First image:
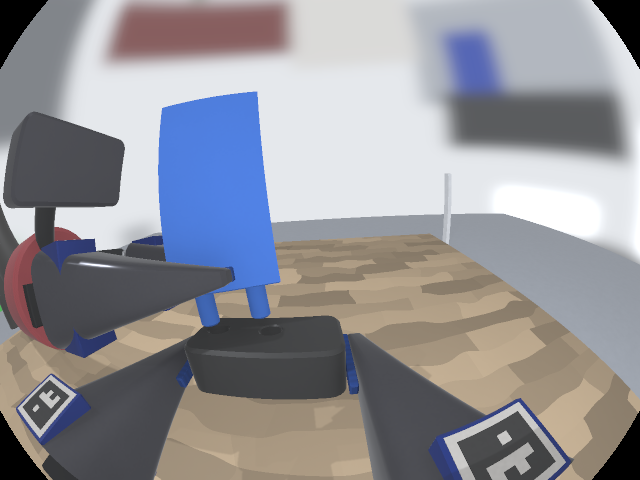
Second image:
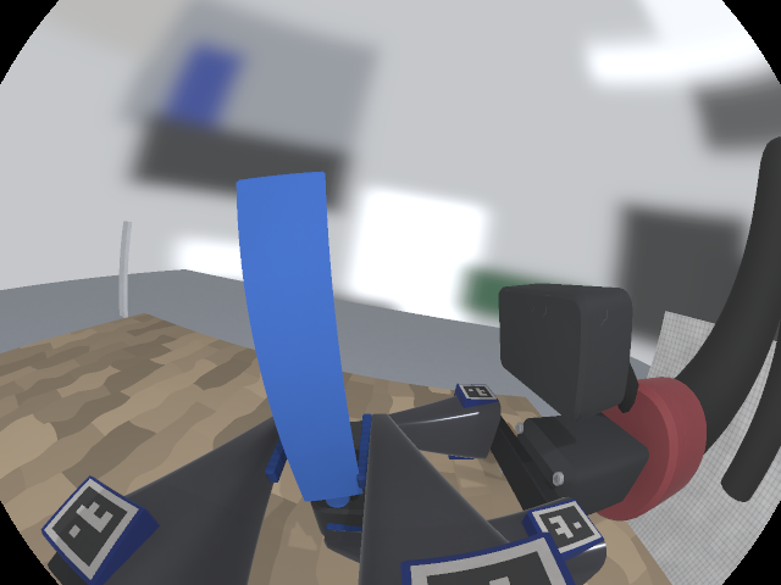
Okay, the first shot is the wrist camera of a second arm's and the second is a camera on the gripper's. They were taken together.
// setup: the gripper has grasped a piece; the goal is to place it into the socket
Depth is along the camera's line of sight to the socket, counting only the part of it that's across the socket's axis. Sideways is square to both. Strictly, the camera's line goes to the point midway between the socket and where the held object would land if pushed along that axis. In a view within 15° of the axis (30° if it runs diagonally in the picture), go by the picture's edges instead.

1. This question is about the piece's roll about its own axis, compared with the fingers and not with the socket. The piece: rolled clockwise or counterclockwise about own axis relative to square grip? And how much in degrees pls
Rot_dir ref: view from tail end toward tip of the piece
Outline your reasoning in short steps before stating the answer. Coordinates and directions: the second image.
Across its tip, its midline runs from (323, 478) to (344, 475)
Square in the fingers, that would run from (323, 476) to (344, 477)
So it's rolled about 14° counterclockwise
Final answer: 14° counterclockwise
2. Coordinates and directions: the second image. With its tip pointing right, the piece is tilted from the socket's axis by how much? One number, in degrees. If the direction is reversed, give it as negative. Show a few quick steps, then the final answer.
Tip at (334, 477)
50 mm back along its center line: (301, 319)
If it were straight, that would be at (312, 315)
The difference has a component of 10.0 px left
At about 4.39 px/mm, that's 10.0 / 4.39 = 2.3 mm
Its tail end leans asin(2.3 / 50) = 3° that way, so its tip points right
Final answer: 3
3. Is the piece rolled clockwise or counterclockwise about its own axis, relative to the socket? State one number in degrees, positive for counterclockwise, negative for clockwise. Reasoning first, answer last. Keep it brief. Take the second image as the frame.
Across its tip, its midline runs from (323, 478) to (344, 475)
Matched to the socket, that would run from (323, 476) to (344, 477)
So it's rolled about 14° counterclockwise
Final answer: 14
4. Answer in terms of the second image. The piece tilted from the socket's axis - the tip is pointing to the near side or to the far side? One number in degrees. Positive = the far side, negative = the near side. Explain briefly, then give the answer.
If it were straight, the piece would be seen about 46° from end-on
It's seen about 41° from end-on
Its tail end leans 46 - 41 = 5° to the near side, so its tip points to the far side
Final answer: 5
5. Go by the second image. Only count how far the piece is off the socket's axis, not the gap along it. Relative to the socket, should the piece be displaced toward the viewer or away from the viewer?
Away from the viewer
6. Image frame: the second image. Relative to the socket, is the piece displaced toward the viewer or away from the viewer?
Toward the viewer
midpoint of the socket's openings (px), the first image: (243, 329)
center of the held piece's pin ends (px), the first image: (235, 320)
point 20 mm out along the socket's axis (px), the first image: (234, 268)
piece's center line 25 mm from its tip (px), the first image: (220, 247)
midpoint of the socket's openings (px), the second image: (350, 472)
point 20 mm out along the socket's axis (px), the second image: (344, 421)
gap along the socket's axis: 1.3 mm
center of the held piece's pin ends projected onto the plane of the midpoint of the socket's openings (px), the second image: (334, 480)
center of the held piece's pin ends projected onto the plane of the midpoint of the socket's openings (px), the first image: (236, 323)
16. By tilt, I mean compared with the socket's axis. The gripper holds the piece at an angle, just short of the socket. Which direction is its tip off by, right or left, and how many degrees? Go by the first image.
Right, 4 degrees
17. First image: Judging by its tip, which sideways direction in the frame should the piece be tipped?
Left
